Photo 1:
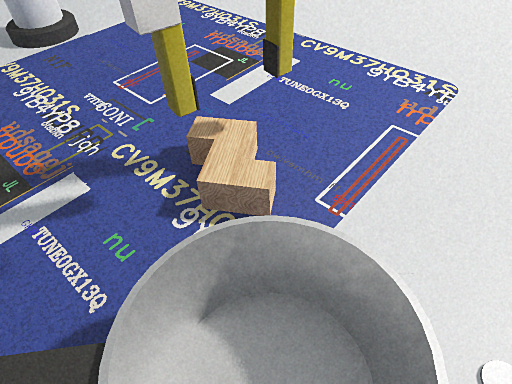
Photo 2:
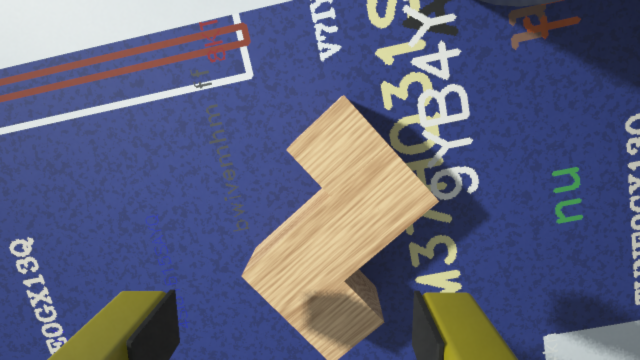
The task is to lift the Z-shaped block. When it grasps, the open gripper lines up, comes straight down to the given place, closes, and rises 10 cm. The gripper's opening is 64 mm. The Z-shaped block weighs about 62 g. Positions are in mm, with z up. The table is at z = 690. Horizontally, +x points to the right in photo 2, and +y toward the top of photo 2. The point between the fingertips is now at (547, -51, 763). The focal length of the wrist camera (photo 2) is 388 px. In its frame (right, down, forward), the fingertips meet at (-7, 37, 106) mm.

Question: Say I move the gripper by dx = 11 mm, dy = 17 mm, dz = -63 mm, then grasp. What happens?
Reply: A finger hits the Z-shaped block on the way in.

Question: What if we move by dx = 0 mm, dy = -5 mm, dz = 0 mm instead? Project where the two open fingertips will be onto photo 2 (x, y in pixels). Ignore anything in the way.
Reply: (179, 332) and (411, 334)

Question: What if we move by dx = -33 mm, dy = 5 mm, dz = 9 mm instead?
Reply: (34, 314) and (288, 316)

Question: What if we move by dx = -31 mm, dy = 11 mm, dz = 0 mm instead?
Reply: (61, 277) and (297, 278)
